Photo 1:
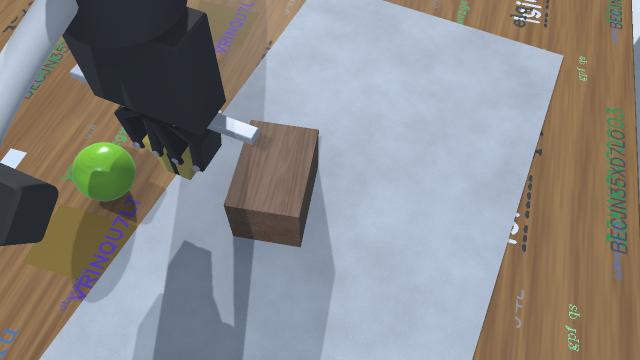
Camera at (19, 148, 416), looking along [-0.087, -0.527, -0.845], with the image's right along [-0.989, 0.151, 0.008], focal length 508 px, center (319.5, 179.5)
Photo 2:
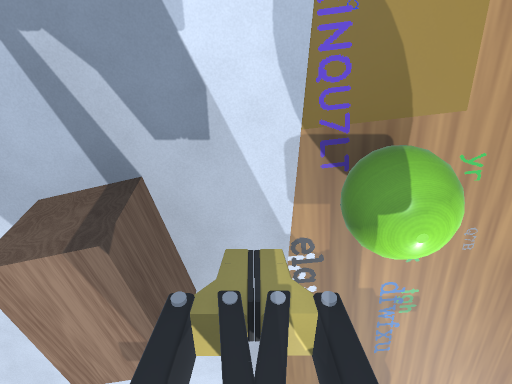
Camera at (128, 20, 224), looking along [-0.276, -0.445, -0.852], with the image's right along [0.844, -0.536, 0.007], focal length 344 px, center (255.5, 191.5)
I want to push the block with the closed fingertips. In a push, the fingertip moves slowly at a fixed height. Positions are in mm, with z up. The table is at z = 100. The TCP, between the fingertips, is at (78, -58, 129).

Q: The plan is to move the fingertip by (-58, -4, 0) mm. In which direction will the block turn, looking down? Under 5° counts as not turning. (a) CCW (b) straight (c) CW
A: c

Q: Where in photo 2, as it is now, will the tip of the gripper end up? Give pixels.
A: (144, 330)

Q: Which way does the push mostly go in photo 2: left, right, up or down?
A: left

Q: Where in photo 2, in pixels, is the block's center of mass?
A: (108, 283)

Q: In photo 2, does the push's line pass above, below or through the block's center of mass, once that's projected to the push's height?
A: Below it

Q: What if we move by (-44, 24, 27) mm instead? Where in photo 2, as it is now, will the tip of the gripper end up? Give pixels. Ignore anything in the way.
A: (92, 340)

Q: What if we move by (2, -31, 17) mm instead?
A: (303, 352)
